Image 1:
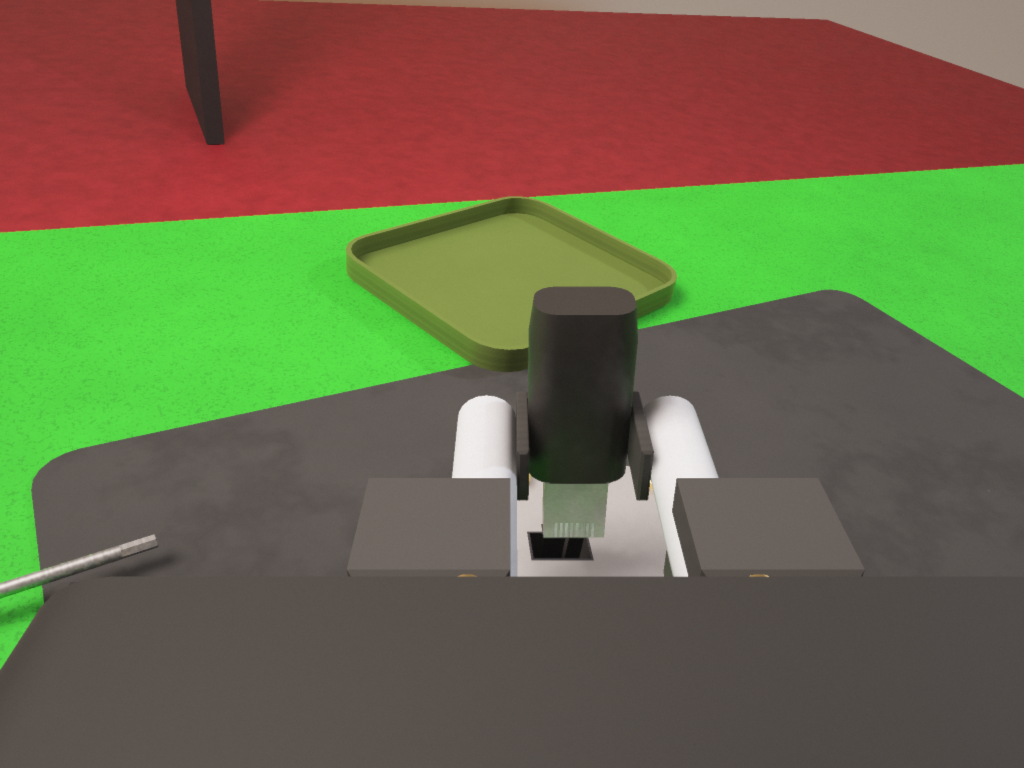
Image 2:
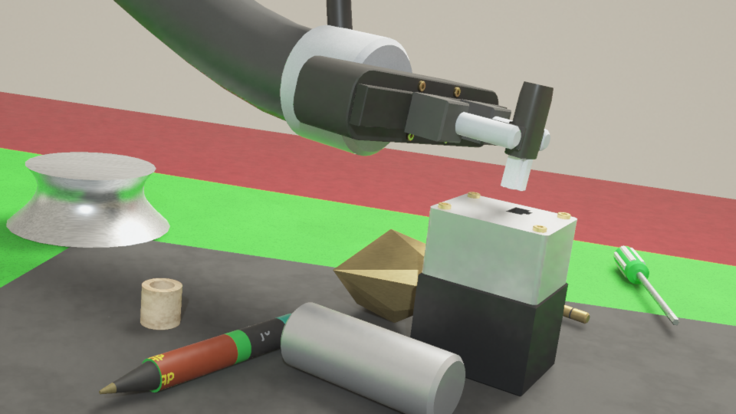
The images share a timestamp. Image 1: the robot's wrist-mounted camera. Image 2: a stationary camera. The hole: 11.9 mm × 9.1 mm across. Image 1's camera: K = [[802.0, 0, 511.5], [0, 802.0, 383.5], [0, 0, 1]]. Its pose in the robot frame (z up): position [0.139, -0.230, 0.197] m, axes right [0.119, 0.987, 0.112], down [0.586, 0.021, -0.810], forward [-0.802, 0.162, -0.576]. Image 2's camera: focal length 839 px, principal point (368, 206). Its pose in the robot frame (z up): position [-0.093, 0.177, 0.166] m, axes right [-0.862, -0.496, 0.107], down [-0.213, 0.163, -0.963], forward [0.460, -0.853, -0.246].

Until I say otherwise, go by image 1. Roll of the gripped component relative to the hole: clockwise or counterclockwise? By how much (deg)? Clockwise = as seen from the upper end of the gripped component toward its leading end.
Clockwise, 6°
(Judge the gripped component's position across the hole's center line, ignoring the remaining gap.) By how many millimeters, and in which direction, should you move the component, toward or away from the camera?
4.3 mm away from the camera
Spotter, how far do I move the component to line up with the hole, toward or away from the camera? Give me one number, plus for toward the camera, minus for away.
-4.3 mm
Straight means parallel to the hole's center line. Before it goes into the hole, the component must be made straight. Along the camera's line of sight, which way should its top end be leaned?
Toward the camera
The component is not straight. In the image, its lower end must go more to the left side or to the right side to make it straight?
left
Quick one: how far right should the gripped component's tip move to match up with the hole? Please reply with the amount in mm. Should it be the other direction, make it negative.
-1.7
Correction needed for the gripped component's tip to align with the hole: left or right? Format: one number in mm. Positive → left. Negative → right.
1.7
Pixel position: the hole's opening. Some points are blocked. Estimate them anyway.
(559, 545)
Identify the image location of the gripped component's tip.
(572, 526)
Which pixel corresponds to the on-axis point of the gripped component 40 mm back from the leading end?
(582, 348)
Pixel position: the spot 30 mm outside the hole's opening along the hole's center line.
(583, 433)
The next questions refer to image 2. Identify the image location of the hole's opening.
(518, 211)
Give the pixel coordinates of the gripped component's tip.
(512, 187)
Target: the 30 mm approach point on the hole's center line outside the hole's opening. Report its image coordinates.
(528, 148)
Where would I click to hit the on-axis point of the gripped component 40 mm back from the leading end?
(533, 103)
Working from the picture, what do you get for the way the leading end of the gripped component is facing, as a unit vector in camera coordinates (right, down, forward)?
[-0.22, 0.96, 0.19]
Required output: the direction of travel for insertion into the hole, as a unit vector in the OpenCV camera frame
[-0.11, 0.96, 0.25]
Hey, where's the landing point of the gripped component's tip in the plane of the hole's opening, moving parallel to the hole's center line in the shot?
(509, 208)
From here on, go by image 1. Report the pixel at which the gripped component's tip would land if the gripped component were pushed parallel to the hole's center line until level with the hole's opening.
(564, 562)
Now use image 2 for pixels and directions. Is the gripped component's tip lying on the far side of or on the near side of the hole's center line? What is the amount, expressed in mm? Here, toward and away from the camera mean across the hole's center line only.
Far side, 1.3 mm
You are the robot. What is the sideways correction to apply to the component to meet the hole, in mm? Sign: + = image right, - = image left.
+4.5 mm
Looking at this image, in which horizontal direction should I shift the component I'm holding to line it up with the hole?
To the right.
